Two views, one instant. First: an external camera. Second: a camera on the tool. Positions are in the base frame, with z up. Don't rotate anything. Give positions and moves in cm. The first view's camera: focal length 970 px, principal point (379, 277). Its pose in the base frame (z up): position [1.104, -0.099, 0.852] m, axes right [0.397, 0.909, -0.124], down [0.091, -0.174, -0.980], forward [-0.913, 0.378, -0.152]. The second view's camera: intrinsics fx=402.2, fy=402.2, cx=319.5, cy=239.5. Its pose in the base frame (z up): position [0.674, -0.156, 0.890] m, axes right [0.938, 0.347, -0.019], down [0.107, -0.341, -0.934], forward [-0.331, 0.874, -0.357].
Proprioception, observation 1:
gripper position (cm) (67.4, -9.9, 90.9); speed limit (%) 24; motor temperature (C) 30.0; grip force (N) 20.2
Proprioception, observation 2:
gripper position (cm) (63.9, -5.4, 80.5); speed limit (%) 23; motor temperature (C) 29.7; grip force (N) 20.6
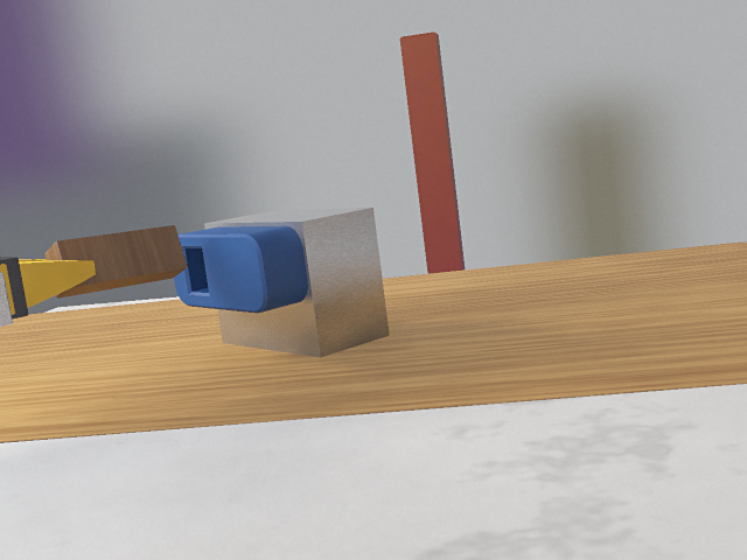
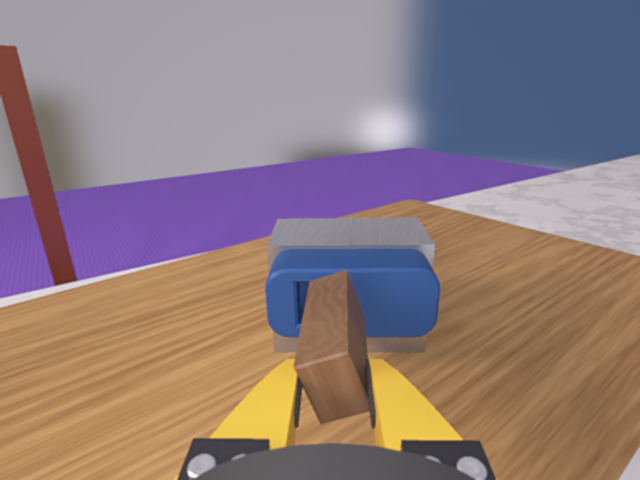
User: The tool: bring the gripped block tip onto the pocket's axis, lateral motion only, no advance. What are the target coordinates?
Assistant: (62.9, -5.7, 79.2)

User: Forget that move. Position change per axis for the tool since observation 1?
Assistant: (-3.5, 4.5, -10.4)

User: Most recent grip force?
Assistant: 20.6 N

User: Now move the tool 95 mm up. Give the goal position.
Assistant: (63.9, -5.4, 90.0)
